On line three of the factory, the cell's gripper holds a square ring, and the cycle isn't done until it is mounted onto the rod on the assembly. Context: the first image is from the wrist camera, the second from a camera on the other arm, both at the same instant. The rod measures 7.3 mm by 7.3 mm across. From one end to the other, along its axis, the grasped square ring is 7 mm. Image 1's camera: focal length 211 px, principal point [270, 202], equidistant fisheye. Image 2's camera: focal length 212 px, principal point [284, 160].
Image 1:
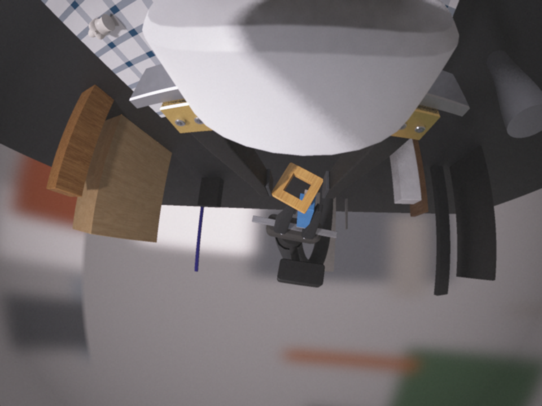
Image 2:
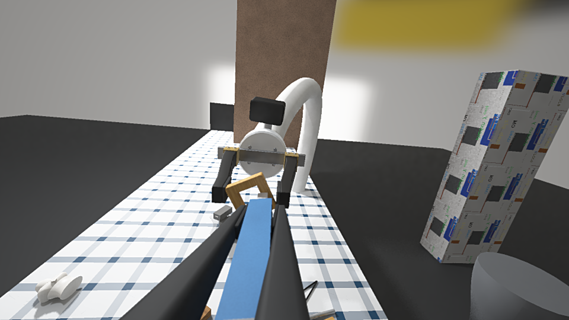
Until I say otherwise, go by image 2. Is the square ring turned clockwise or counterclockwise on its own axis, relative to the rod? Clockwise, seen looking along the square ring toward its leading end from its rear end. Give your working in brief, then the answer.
Across its leading end, its midline runs from [233, 205] to [269, 191]
Matched to the rod, that would run from [231, 199] to [270, 198]
So it's rolled about 20° clockwise
So: Clockwise

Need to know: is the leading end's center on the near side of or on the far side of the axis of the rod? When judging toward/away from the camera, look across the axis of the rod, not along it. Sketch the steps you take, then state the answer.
Image 2: leading end at [251, 198], rod at [263, 197]
Image 1: leading end at [297, 189], rod at [308, 194]
Let g be the gap along the axis, d the offset away from image 2's camera, and s the offset to the right in image 2
s ≈ -8.8 mm
In image 2 it looks -2.5 mm out along the axis: 0.39 g - 0.92 d - 0.06 s = -2.5
In image 1 it looks 2.6 mm out along the axis: 0.35 g + 0.9 d + 0.27 s = 2.6
Solving: g = 2.8 mm, d = 4.5 mm
So: Far side

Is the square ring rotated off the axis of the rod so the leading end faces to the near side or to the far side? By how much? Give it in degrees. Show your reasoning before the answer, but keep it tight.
Leading end at [251, 198]
10 mm back along its center line: [252, 193]
If it were straight, that would be at [252, 194]
The difference has a component of 0.7 px to the near side
At about 1.13 px/mm, that's 0.7 / 1.13 = 0.6 mm
Its rear end leans asin(0.6 / 10) = 3° that way, so its leading end points to the far side
So: 3° to the far side

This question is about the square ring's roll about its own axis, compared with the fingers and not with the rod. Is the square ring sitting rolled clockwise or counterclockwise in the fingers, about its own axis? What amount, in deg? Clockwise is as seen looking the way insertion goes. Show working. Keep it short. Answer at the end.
Across its leading end, its midline runs from [233, 205] to [269, 191]
Square in the fingers, that would run from [231, 197] to [270, 200]
So it's rolled about 28° clockwise
So: 28° clockwise

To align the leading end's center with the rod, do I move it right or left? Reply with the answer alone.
Right
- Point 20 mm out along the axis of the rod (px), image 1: [310, 185]
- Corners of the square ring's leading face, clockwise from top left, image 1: [290, 165], [322, 182], [304, 214], [271, 195]
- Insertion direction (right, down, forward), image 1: [0.10, 0.31, 0.95]
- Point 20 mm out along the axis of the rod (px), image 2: [264, 188]
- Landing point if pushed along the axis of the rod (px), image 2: [250, 200]
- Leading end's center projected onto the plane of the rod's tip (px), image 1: [297, 190]
